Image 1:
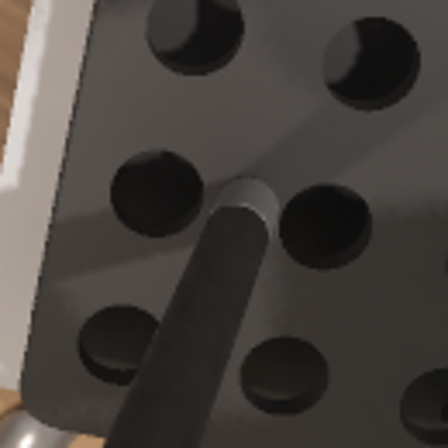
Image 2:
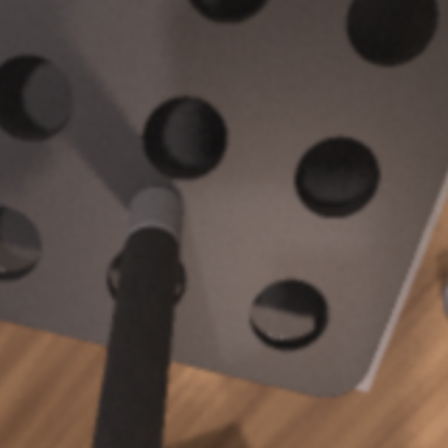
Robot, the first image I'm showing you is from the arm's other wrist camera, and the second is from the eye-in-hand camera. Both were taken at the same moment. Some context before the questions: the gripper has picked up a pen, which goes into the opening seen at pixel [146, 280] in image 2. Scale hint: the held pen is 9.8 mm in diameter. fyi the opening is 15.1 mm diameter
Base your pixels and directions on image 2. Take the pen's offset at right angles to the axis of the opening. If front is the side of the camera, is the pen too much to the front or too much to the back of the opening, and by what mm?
Too much to the front, 15 mm.
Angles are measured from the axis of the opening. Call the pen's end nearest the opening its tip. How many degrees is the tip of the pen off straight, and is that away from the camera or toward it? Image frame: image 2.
12°, toward the camera
